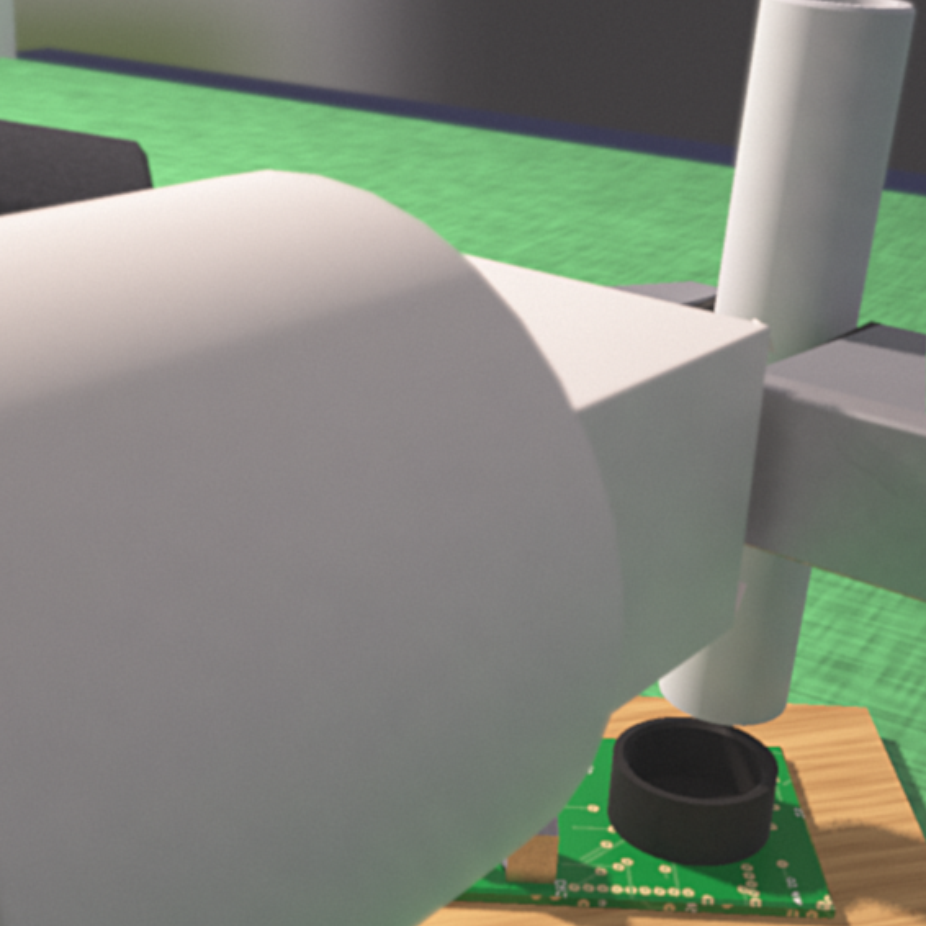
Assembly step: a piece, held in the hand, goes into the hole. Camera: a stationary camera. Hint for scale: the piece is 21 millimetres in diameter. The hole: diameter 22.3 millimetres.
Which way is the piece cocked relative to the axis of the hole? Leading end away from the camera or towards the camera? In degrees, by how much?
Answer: away, 1 degree
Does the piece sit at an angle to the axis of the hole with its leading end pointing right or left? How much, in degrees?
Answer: left, 2 degrees
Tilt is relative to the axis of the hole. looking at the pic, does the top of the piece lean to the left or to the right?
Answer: right
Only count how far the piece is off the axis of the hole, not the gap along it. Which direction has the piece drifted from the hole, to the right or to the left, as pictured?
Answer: It has drifted to the right.
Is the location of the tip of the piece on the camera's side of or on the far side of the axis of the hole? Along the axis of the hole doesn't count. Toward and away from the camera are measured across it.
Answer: far side
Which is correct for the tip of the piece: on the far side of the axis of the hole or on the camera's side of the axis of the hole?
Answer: far side
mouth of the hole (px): [695, 758]
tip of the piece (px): [722, 691]
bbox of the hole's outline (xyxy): [627, 723, 764, 796]
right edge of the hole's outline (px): [764, 768]
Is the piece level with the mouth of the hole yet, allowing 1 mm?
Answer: no
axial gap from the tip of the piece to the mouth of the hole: 8 mm
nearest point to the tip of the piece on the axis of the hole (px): [700, 713]
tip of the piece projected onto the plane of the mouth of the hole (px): [717, 735]
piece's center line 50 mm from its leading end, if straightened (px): [758, 406]
